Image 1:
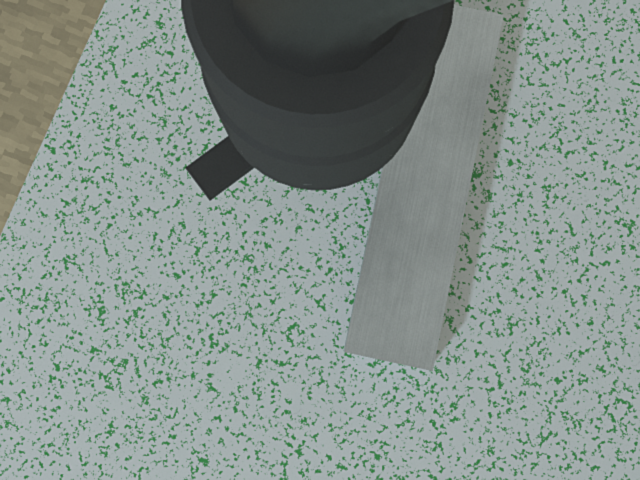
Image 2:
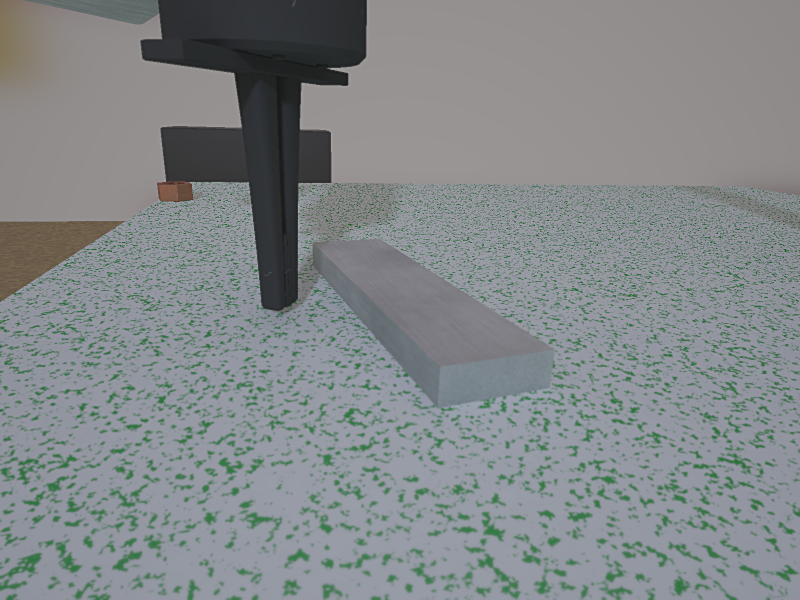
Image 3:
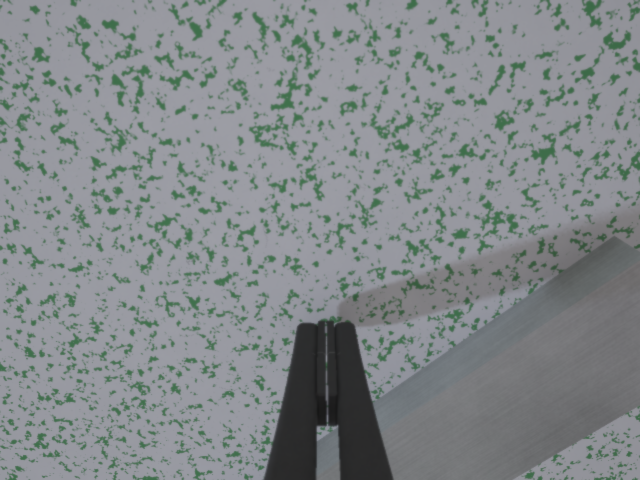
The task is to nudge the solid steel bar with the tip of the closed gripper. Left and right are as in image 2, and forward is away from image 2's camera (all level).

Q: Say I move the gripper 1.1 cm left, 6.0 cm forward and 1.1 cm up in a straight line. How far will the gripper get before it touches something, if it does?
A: All the way
